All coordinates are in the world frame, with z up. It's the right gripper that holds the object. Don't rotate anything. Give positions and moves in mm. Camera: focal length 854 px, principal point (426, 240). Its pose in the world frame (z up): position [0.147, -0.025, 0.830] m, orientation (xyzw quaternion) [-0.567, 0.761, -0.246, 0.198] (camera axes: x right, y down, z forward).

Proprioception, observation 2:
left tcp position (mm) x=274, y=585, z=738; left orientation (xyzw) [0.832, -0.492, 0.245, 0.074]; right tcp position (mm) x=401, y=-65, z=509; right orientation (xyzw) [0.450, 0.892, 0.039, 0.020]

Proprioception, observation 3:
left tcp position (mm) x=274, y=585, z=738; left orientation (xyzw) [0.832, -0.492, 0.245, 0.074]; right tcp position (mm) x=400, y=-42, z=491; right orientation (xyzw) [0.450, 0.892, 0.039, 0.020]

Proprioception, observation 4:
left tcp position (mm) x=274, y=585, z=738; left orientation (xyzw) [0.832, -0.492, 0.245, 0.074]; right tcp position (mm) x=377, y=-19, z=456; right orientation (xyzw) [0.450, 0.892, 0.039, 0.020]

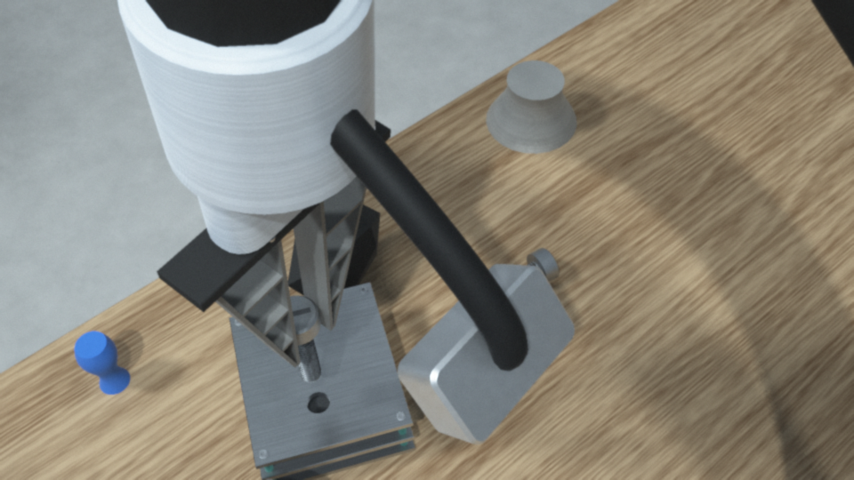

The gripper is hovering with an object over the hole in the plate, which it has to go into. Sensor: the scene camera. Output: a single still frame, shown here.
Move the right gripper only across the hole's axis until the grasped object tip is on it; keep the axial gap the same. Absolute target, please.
x=377, y=-19, z=456
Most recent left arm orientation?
[0.832, -0.492, 0.245, 0.074]
